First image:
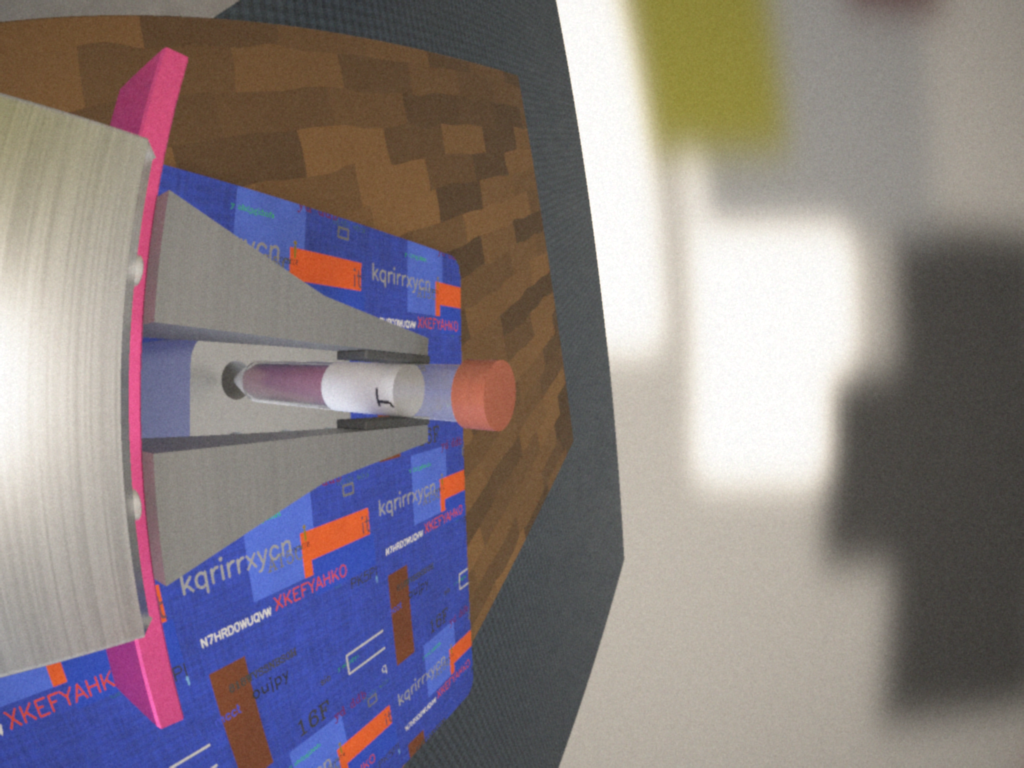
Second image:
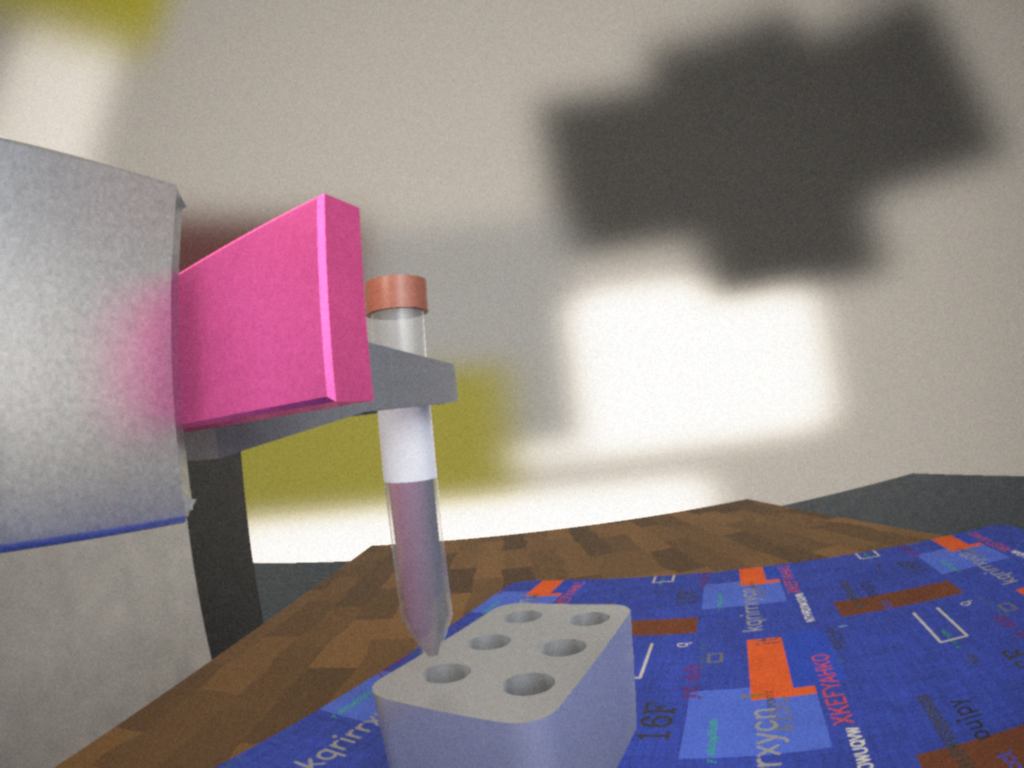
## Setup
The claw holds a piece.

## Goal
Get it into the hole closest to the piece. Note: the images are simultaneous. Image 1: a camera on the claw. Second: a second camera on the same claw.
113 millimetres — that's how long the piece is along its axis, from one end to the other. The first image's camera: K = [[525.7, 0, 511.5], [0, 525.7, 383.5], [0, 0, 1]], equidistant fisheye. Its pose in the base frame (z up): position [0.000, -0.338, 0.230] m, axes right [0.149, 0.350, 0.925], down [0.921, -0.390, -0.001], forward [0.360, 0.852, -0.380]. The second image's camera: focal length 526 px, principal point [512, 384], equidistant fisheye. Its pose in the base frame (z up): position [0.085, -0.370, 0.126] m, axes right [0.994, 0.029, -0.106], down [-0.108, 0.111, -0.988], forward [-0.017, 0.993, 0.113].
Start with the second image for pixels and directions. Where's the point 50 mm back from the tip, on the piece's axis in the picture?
[412, 499]
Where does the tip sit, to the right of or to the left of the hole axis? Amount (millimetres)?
Left, 3 mm
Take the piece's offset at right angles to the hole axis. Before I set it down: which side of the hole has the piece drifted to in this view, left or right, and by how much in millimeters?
Left, 3 millimeters
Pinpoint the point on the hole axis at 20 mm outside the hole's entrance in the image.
[437, 616]
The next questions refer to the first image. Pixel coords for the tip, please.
[237, 379]
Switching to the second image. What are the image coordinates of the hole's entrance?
[446, 672]
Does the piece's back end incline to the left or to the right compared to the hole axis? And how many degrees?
0°
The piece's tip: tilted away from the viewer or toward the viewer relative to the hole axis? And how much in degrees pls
Away, 4°
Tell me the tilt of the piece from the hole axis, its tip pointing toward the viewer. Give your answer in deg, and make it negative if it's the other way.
-4
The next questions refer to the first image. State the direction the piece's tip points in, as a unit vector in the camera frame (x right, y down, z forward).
[-0.90, -0.04, 0.43]
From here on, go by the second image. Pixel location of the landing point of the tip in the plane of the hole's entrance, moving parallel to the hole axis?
[436, 679]
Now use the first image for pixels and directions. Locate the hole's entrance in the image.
[236, 380]
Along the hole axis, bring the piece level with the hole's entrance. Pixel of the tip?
[225, 380]
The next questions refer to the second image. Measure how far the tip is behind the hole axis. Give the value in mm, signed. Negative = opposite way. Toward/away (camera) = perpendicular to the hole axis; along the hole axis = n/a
-5
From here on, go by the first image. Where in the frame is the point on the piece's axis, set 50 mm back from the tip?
[325, 385]
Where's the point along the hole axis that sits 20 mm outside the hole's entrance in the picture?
[267, 379]
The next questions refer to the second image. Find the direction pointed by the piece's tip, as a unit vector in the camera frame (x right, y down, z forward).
[0.09, 0.99, -0.05]
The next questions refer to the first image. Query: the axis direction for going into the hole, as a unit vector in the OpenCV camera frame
[-0.92, 0.00, 0.38]
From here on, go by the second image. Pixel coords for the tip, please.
[433, 656]
